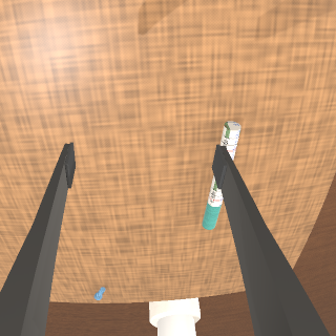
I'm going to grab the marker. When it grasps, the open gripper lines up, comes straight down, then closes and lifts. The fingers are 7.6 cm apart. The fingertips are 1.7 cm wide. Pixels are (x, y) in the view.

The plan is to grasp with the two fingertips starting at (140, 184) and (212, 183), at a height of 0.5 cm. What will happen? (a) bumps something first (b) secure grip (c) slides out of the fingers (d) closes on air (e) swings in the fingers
a
